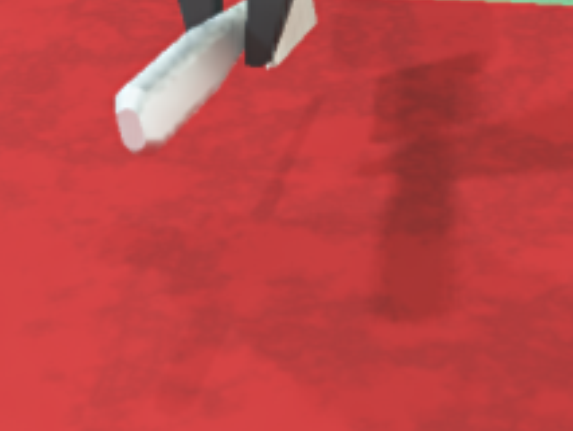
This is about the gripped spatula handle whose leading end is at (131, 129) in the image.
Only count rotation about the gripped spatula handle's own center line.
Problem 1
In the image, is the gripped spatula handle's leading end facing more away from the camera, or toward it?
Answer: Toward
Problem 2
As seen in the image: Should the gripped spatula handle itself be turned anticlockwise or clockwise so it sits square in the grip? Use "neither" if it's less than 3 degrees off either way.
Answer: Clockwise
